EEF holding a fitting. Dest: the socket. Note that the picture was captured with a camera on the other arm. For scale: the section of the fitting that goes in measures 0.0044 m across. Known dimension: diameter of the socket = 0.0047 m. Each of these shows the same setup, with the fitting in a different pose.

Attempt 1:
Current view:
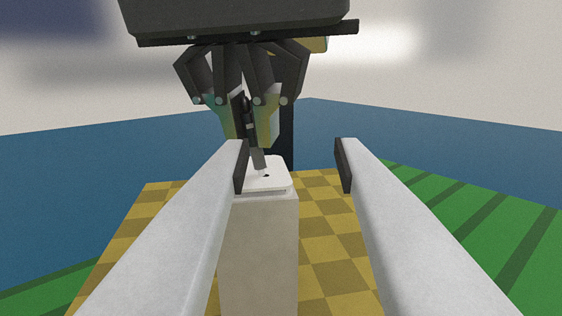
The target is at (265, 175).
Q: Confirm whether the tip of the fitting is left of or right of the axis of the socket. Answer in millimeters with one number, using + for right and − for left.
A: -2.3
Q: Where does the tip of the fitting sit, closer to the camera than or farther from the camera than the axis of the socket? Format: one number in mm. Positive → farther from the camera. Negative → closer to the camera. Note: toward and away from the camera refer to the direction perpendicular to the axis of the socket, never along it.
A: -0.2
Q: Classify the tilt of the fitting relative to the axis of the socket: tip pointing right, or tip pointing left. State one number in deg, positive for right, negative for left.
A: 10.3
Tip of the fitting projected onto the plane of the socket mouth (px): (262, 175)
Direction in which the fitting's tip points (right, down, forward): [0.18, 0.91, 0.36]

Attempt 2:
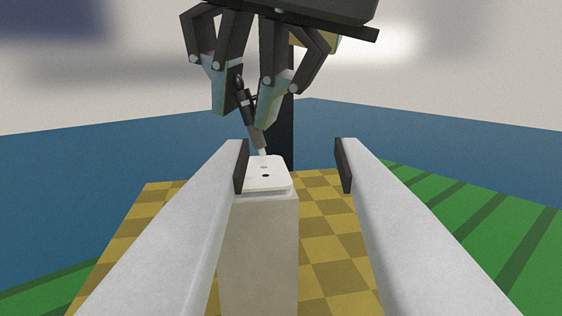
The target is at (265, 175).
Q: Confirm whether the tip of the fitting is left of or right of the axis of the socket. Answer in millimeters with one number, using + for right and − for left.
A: -1.3
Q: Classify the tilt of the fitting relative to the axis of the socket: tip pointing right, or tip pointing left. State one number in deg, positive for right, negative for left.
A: 16.2
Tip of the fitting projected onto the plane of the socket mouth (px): (263, 175)
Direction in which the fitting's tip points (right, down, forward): [0.29, 0.92, 0.28]

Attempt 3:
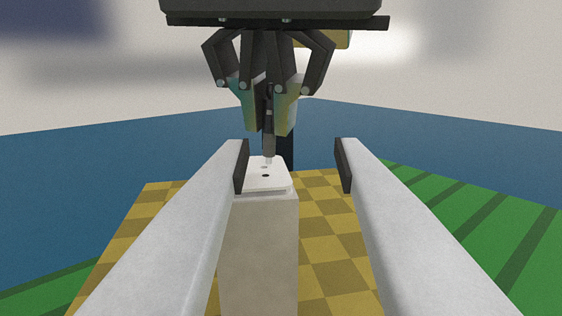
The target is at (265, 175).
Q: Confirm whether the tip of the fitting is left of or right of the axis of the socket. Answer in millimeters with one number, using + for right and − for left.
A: 2.2
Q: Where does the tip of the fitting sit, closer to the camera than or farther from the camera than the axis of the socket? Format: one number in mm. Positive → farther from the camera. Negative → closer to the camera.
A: 4.2
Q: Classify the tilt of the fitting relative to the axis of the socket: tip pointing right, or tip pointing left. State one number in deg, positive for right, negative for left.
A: -3.1
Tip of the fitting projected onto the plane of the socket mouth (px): (268, 172)
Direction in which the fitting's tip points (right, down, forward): [-0.05, 0.94, 0.34]

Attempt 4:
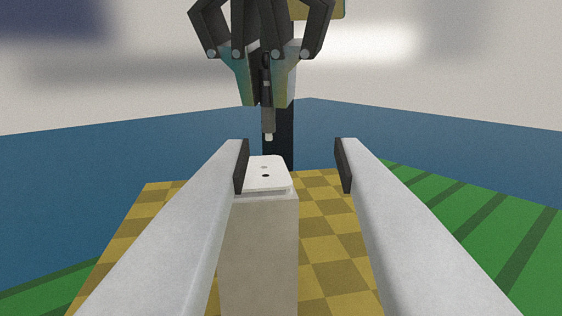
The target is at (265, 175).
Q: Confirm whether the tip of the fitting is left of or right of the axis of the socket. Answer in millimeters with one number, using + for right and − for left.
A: 2.7
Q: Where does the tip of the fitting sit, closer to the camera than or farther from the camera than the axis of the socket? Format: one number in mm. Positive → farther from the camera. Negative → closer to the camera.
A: -2.4
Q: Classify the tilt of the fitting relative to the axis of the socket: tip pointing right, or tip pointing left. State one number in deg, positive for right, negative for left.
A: 0.1
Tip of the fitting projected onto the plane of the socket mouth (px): (269, 176)
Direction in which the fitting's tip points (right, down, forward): [0.01, 0.93, 0.37]

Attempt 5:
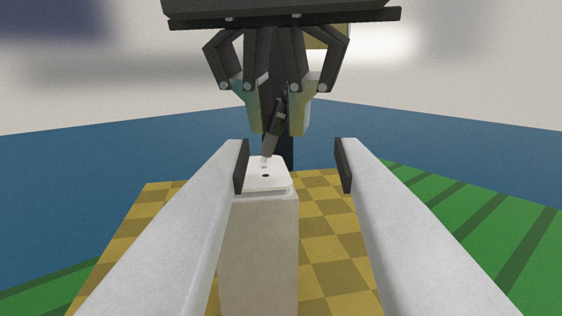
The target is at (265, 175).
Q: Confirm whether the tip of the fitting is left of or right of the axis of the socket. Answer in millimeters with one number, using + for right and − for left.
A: -1.5
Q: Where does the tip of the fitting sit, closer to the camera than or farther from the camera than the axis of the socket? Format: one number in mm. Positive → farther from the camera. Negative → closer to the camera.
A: 2.7
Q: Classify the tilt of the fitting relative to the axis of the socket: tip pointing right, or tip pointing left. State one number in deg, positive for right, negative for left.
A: -18.9
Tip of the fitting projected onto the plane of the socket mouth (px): (263, 173)
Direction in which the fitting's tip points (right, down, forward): [-0.32, 0.86, 0.40]

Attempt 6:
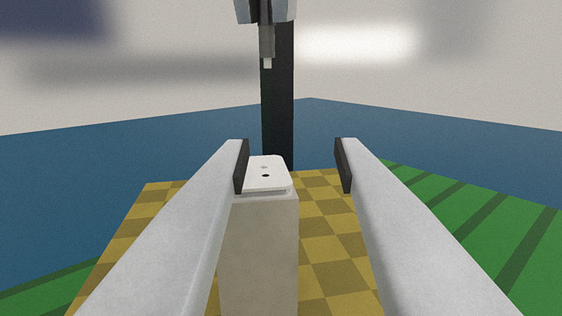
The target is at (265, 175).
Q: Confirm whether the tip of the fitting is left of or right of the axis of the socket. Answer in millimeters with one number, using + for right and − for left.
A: 2.9
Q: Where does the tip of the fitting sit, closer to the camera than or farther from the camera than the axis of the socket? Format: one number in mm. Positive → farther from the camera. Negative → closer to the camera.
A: -7.6
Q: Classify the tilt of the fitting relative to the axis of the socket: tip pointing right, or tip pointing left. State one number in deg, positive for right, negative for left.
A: 0.0
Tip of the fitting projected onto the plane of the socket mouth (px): (270, 179)
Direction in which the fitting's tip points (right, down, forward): [0.01, 0.95, 0.31]

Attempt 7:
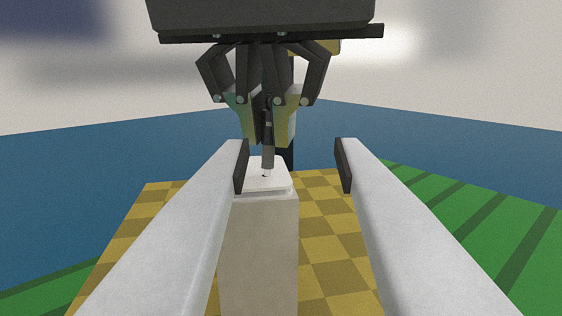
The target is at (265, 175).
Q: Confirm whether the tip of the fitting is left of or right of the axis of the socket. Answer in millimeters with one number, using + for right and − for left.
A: 1.1
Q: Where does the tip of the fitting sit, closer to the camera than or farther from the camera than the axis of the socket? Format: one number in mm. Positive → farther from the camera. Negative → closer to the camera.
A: -0.5
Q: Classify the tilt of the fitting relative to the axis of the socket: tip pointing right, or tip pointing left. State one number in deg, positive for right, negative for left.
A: -3.7
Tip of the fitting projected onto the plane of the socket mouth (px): (267, 175)
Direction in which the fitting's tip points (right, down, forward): [-0.05, 0.95, 0.30]

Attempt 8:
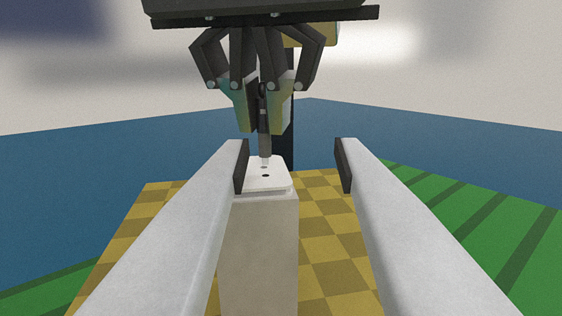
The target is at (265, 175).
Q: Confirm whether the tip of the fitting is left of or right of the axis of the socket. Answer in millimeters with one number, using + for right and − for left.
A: 0.0
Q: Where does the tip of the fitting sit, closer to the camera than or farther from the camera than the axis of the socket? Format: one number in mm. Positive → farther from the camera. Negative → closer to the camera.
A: 0.0
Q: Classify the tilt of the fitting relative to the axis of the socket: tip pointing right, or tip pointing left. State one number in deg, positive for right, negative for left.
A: 0.0
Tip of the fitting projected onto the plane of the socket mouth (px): (265, 175)
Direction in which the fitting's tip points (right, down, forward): [0.01, 0.95, 0.32]
